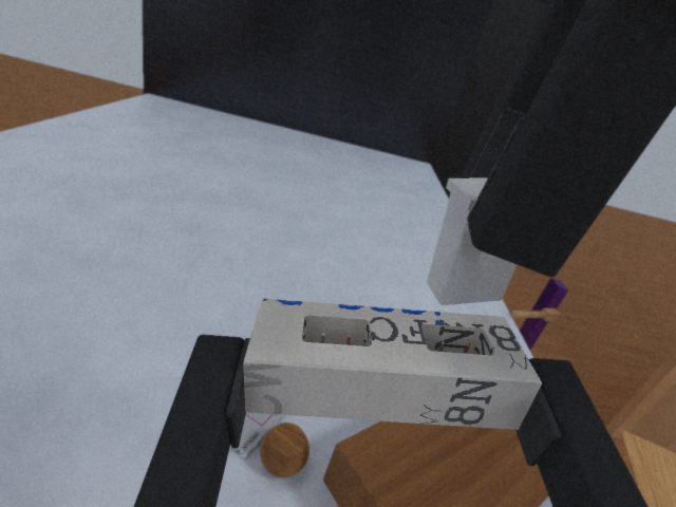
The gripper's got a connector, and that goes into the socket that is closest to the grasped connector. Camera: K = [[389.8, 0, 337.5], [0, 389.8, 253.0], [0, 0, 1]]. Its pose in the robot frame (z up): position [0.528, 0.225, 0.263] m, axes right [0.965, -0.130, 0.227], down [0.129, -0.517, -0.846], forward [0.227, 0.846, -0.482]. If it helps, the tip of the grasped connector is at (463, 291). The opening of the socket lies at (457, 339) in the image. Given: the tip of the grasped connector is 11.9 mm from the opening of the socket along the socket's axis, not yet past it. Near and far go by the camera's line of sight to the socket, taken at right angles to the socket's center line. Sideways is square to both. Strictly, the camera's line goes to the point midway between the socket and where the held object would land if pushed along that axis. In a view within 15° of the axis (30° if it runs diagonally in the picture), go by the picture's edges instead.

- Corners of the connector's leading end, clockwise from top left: (425, 281), (483, 277), (502, 301), (440, 306)
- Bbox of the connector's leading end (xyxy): [425, 277, 502, 306]
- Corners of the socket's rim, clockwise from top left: (420, 323), (483, 328), (496, 355), (427, 350)
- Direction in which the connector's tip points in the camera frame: [-0.08, 0.82, 0.57]
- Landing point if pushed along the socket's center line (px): (450, 331)
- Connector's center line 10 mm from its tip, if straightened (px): (475, 253)
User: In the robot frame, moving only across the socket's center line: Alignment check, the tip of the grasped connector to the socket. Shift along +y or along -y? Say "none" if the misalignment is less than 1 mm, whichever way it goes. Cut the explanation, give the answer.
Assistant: -y
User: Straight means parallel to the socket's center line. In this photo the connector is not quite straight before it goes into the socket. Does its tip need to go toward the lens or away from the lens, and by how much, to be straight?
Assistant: Toward the lens, 4°
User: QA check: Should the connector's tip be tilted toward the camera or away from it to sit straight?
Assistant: The tip should be tilted 4° toward the camera.
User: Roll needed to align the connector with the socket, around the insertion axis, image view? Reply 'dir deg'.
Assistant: cw 12
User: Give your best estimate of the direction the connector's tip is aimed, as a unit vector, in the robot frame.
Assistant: [0.15, 0.07, -0.99]
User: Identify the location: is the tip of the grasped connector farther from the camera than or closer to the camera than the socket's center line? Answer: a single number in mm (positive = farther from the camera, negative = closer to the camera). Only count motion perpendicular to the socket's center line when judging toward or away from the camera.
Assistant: 1.9
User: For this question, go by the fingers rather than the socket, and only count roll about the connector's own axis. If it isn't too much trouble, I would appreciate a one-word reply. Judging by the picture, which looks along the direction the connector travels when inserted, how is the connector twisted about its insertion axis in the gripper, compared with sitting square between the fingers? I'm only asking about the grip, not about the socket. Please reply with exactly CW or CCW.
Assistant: CCW
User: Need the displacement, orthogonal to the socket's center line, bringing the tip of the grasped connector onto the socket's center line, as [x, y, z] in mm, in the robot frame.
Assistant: [0.6, -2.6, 0.1]
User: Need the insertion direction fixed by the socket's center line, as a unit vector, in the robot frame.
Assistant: [0.14, -0.01, -0.99]
